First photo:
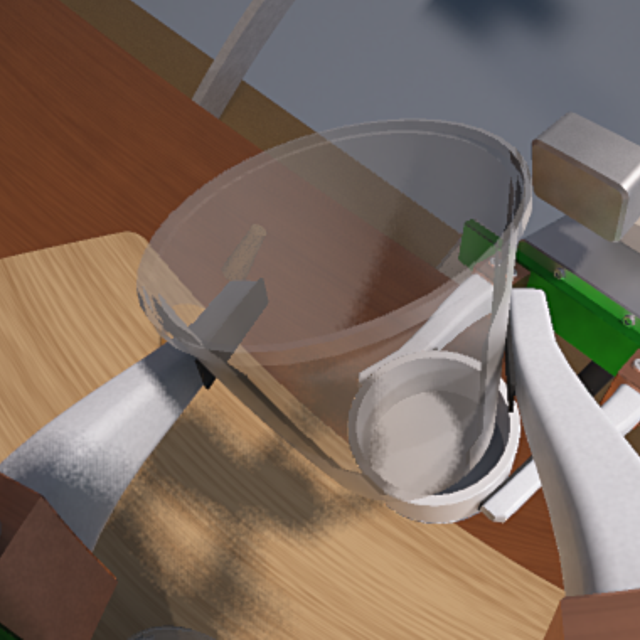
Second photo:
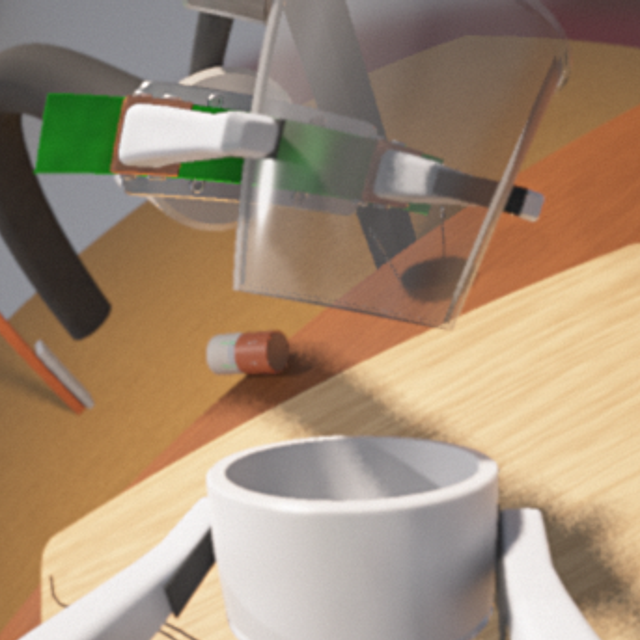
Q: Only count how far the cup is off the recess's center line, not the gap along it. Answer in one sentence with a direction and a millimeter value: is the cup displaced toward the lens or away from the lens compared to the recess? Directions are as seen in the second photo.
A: It is displaced 11.8 mm away from the lens.
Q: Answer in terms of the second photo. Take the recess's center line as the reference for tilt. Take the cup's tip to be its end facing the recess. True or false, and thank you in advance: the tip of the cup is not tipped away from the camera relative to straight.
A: False
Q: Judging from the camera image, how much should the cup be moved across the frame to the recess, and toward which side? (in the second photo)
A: 1.3 mm toward the right
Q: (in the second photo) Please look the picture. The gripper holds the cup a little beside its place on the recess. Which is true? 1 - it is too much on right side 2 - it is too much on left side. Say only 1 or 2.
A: 2
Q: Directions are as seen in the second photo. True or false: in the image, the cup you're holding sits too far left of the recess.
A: True
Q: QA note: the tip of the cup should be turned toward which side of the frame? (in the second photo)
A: Right
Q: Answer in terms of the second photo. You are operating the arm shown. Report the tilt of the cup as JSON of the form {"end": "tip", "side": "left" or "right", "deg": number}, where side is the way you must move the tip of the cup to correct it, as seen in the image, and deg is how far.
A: {"end": "tip", "side": "right", "deg": 11}
